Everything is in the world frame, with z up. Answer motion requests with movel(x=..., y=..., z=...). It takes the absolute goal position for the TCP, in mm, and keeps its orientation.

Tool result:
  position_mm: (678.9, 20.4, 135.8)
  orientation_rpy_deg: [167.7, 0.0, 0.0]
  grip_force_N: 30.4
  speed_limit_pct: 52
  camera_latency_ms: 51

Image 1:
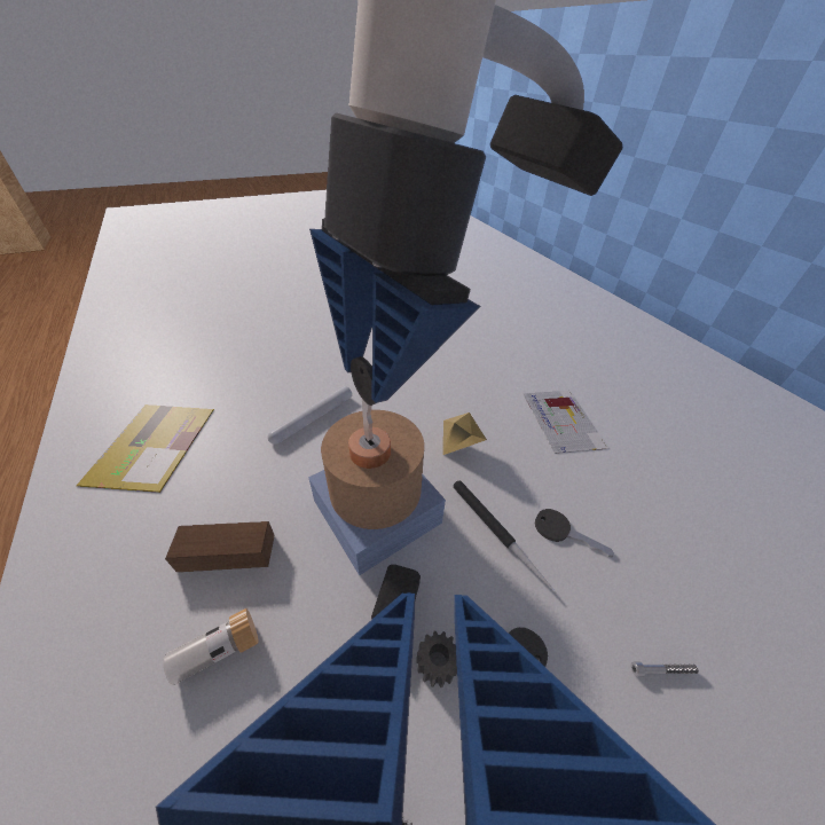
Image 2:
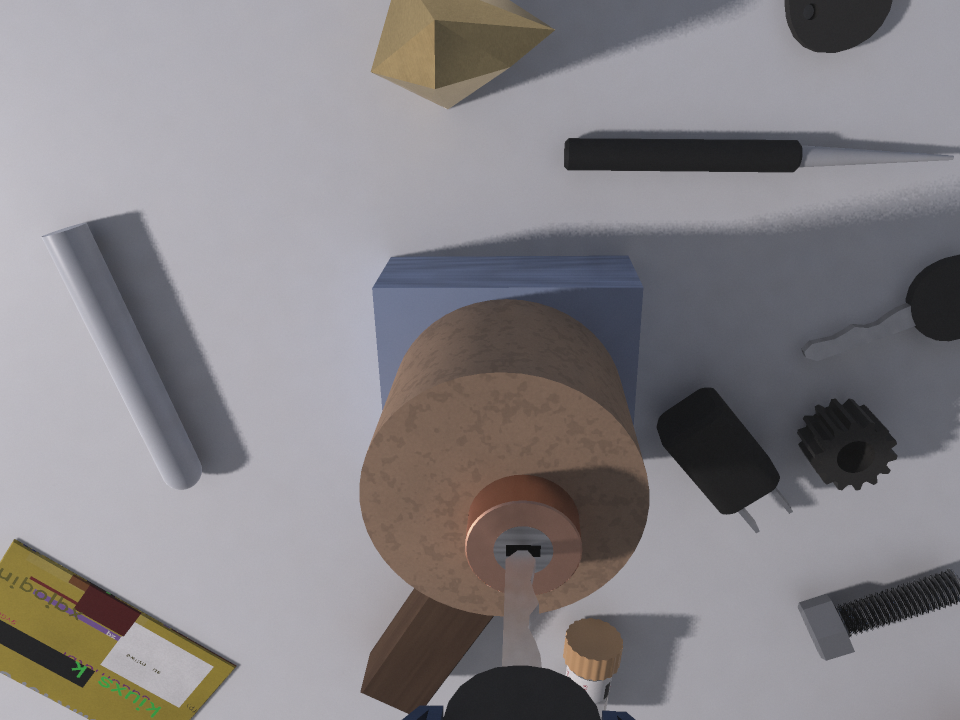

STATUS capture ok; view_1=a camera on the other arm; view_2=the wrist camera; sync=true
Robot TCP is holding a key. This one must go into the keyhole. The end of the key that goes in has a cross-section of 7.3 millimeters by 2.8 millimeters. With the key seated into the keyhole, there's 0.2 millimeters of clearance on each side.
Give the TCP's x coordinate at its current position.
678.9

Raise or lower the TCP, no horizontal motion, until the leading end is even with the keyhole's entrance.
movel(x=678.9, y=20.4, z=134.2)
